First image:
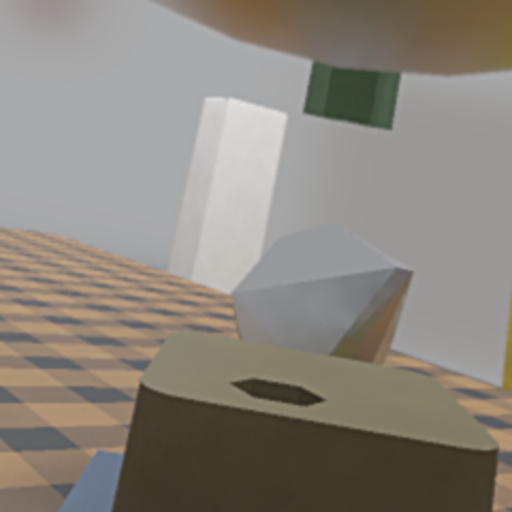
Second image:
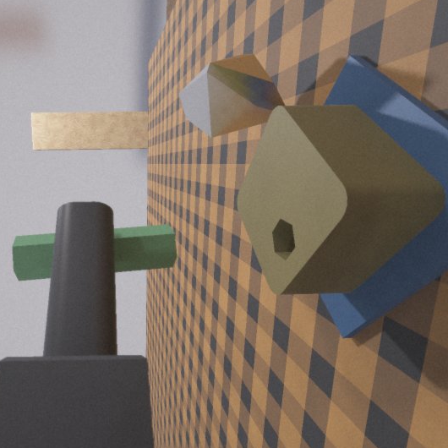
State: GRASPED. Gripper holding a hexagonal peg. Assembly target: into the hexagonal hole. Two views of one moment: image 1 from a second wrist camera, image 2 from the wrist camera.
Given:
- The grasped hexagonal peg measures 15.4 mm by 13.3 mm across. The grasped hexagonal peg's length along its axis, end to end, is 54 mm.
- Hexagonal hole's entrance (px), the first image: (278, 391)
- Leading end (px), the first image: (346, 122)
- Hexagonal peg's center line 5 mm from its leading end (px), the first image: (352, 92)
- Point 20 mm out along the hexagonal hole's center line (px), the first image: (301, 260)
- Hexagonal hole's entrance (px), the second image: (283, 239)
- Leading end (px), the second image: (170, 245)
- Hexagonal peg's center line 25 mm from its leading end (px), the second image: (100, 251)
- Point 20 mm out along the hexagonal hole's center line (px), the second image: (229, 240)
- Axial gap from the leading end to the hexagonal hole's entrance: 43 mm
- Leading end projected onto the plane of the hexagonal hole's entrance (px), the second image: (291, 243)
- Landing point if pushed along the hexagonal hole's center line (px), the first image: (299, 402)

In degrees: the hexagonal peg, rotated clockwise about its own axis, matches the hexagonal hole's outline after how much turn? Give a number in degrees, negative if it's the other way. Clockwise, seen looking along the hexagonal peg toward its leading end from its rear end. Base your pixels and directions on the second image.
-6

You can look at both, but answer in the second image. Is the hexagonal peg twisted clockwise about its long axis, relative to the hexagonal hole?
Yes

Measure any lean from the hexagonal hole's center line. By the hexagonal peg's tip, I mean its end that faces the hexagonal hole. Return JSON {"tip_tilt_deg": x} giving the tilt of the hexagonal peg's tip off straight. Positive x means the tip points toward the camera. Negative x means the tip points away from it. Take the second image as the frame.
{"tip_tilt_deg": -3}

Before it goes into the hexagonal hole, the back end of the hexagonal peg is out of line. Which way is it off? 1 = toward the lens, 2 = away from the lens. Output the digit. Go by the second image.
1

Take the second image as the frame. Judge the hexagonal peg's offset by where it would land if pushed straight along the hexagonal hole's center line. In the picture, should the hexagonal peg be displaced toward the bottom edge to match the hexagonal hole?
No

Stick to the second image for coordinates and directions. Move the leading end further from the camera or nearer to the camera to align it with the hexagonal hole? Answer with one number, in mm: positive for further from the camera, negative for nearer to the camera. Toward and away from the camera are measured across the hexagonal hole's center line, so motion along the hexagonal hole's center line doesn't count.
5

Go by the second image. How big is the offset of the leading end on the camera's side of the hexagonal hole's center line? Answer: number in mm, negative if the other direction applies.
5

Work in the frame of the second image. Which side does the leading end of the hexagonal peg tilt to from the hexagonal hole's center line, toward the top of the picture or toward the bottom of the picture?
Up
